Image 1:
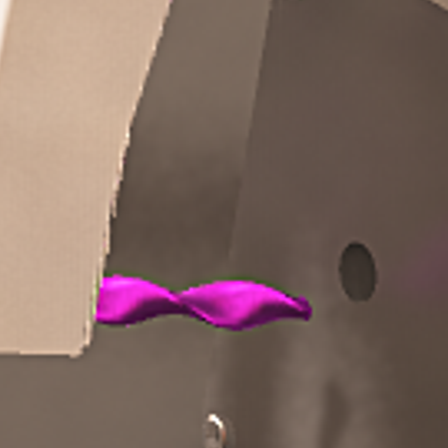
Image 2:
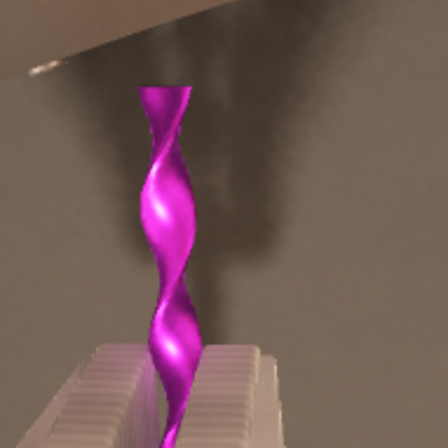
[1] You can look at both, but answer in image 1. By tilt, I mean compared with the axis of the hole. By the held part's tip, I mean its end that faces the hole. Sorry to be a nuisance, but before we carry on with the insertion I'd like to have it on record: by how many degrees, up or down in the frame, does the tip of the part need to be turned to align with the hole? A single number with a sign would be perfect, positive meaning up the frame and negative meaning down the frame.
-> +11°
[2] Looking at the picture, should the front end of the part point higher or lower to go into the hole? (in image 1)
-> higher
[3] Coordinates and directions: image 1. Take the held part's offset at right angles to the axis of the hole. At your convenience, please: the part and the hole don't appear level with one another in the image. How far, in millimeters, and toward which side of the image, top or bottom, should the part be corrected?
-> Toward the top, 3 mm
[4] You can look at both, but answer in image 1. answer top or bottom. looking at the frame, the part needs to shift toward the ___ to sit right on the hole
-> top
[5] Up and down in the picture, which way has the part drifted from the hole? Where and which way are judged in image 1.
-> Down
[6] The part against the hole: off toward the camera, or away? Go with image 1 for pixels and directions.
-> away
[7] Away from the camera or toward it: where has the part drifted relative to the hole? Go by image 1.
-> Away from it
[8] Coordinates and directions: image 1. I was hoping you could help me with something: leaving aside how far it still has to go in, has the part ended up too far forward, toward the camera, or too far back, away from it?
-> back
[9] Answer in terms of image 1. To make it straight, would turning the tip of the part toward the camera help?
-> No
